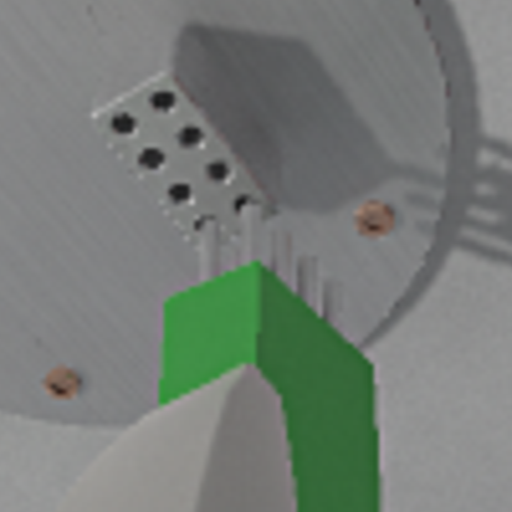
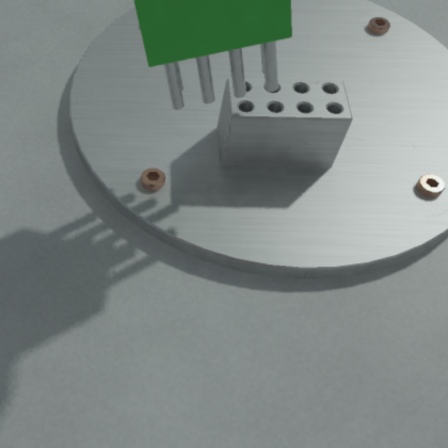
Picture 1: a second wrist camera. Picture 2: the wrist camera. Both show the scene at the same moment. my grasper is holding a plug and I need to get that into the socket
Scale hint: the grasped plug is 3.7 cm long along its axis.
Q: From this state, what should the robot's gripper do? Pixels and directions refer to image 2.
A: Swing the plug's tail end 16.2 degrees right and 3.6 degrees to the near side, pivoting on its tip. Move the plug 11.0 mm right and 6.1 mm to the far side. Then guide it straight in.
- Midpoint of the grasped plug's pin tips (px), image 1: (272, 255)
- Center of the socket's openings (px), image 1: (186, 166)
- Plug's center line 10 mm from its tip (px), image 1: (272, 332)
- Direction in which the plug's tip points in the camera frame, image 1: [0.01, -0.74, 0.68]
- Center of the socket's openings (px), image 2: (288, 97)
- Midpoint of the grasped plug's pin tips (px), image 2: (223, 88)
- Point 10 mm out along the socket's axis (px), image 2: (303, 47)
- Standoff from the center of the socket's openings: 4.1 mm
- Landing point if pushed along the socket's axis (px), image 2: (219, 107)
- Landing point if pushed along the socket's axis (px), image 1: (274, 234)
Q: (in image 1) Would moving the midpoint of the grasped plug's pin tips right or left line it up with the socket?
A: Left
